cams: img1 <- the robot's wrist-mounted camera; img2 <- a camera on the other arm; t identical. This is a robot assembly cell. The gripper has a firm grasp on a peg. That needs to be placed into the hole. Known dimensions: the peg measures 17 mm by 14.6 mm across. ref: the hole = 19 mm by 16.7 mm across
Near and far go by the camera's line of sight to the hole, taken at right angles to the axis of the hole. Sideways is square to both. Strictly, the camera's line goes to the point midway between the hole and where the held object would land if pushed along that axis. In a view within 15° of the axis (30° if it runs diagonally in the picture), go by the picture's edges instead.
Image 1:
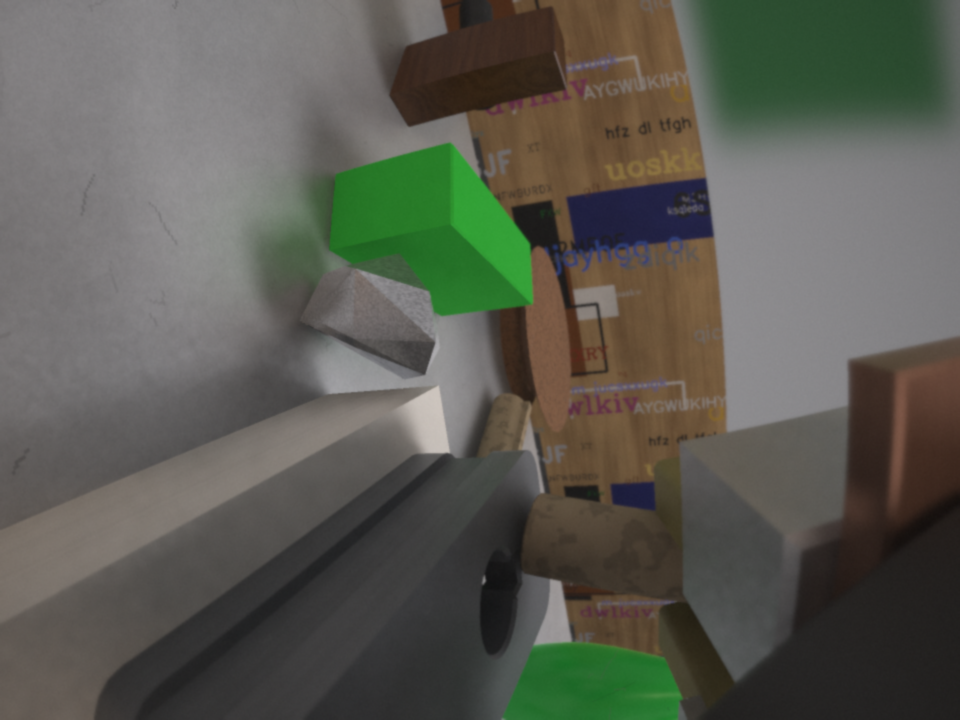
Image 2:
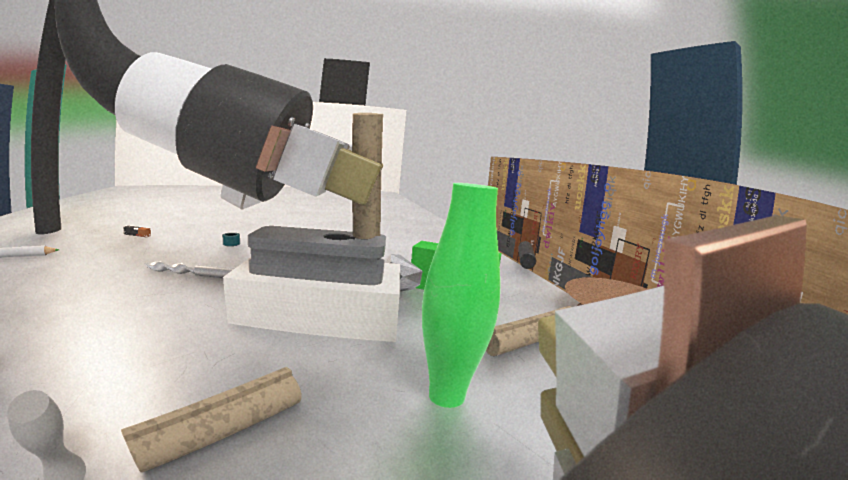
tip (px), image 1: [532, 533]
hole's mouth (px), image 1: [500, 602]
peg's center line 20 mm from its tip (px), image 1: [646, 553]
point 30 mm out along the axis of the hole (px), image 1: [702, 603]
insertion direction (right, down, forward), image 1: [-0.93, 0.09, 0.34]
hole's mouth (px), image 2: [337, 236]
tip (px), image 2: [364, 234]
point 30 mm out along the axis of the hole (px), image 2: [340, 186]
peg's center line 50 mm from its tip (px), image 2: [364, 153]
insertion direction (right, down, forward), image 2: [-0.09, 0.97, 0.22]
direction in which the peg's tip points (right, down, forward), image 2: [-0.06, 0.91, 0.41]
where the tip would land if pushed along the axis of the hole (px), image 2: [364, 237]
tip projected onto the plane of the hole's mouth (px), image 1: [524, 533]
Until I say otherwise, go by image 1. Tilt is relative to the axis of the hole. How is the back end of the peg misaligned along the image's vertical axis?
Tilted down
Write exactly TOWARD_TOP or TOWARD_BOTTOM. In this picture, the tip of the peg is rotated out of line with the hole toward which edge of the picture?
TOWARD_TOP
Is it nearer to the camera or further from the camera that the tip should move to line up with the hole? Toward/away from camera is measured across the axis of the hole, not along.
nearer
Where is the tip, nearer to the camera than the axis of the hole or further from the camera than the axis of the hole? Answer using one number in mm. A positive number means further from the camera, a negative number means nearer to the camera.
11.6
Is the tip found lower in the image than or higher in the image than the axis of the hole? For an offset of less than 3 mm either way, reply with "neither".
higher
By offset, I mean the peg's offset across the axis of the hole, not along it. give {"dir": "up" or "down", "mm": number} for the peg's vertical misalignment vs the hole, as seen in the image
{"dir": "up", "mm": 11.7}
